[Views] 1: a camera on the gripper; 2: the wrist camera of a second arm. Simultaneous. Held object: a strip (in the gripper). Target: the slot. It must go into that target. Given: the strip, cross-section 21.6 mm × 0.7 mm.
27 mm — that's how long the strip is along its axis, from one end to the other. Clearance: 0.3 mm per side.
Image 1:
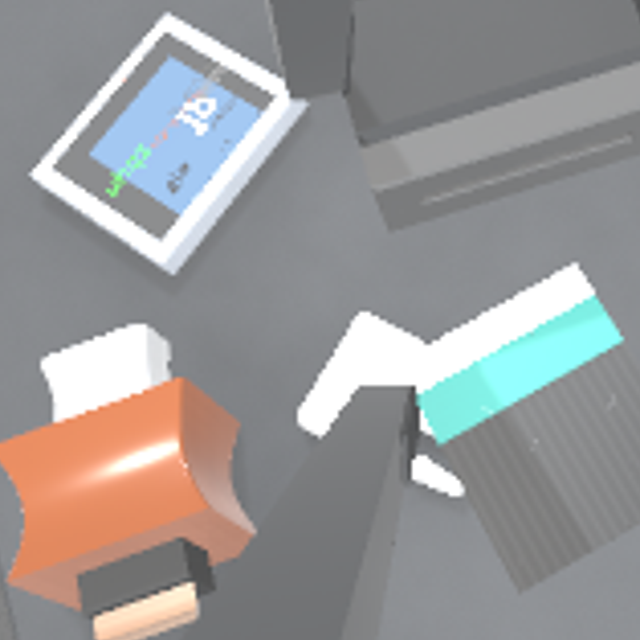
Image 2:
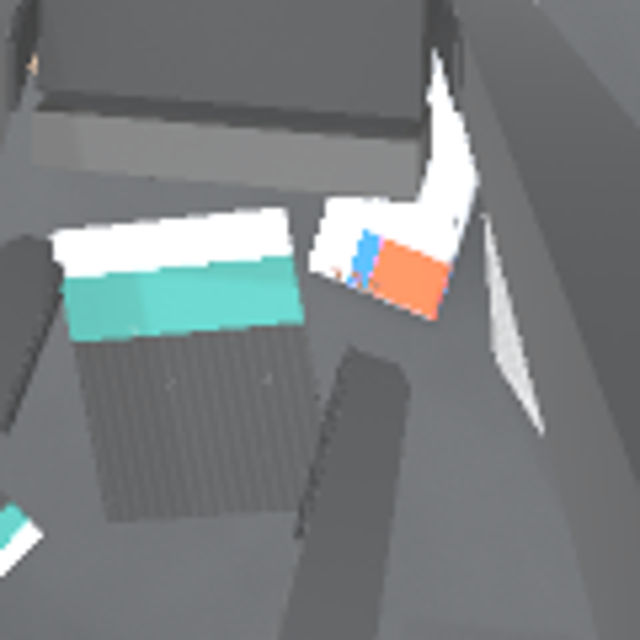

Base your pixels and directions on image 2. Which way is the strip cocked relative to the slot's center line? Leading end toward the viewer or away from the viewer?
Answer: away
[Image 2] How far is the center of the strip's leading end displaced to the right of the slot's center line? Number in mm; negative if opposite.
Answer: -5.7
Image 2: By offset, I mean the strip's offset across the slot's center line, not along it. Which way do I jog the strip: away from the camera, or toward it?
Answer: toward
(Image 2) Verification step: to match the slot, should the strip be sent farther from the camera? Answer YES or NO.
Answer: NO
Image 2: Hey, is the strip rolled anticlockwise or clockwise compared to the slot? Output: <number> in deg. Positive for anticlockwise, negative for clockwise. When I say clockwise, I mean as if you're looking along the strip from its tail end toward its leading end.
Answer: +2
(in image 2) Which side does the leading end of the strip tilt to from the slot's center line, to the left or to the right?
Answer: left
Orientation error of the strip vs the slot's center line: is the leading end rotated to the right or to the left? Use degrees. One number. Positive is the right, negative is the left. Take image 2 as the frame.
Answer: -11
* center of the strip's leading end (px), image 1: (486, 314)
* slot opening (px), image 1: (527, 168)
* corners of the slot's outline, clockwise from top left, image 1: (422, 197), (630, 132), (631, 139), (423, 203)
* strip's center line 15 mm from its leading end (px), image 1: (556, 434)
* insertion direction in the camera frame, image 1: [-0.28, -0.85, 0.45]
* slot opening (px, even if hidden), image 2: (234, 166)
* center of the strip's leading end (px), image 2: (166, 220)
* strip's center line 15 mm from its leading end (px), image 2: (197, 385)
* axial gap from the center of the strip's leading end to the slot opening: 9.4 mm
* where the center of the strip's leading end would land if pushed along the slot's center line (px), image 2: (167, 117)
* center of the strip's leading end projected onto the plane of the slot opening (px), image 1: (462, 237)
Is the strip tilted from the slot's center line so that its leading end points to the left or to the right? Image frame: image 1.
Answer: left
